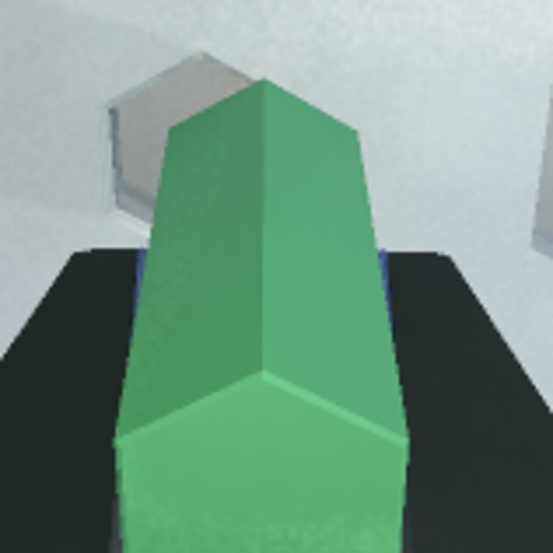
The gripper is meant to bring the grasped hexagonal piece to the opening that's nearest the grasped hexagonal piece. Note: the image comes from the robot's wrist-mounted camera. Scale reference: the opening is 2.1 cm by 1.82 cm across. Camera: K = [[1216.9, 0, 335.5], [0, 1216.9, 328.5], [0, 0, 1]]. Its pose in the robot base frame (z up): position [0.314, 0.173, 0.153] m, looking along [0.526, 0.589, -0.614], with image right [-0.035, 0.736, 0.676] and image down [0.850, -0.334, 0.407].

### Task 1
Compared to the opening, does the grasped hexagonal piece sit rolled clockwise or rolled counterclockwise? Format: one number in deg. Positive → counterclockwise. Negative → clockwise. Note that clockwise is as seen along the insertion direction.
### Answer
0

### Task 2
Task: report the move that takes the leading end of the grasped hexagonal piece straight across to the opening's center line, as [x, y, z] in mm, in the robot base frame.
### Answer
[0.2, -4.5, -3.7]

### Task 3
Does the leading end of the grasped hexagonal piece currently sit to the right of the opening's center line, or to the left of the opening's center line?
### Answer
Right

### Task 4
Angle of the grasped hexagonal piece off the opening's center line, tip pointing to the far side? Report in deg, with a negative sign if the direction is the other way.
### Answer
0

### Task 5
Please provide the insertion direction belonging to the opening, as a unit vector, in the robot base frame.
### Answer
[0.00, 0.64, -0.77]

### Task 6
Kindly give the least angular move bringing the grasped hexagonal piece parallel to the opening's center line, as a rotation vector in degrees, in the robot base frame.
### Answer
[0, 0, 0]
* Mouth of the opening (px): (204, 164)
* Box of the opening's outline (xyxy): [108, 68, 297, 253]
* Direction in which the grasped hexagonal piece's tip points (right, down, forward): [-0.05, -0.53, 0.85]
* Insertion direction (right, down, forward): [-0.05, -0.53, 0.85]
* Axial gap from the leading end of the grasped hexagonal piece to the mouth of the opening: 3.3 mm
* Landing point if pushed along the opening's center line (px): (263, 163)
